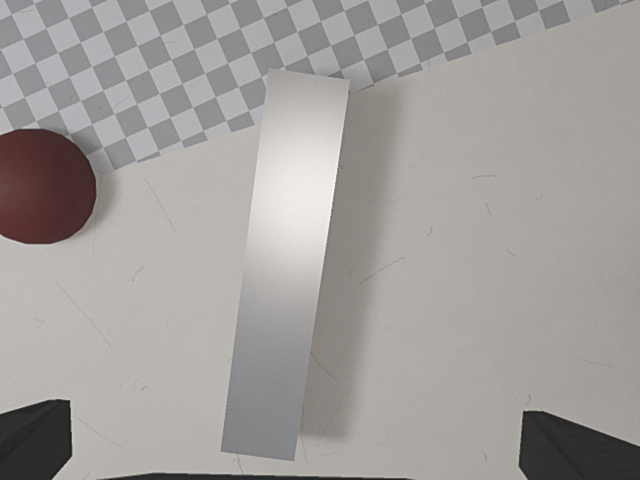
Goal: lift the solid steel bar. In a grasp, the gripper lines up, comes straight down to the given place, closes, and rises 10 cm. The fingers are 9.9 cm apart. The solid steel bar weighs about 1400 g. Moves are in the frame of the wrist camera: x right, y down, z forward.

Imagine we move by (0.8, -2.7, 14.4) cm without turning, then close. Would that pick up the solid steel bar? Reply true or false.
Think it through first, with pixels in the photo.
Open fingertips: (228, 267) and (422, 272)
Their height above the table: 1.1 cm
Way in: clear.
The fingers overlap it by 1.5 cm from their tips.
Width at the pads: 3.7 cm
Once gripped, the pads press on it head-on.
Weight: about 1400 g
Center of mass: (283, 269), 0.0 cm horizontally from the middle of where it's gripped
The pads can hold that.
Answer: true
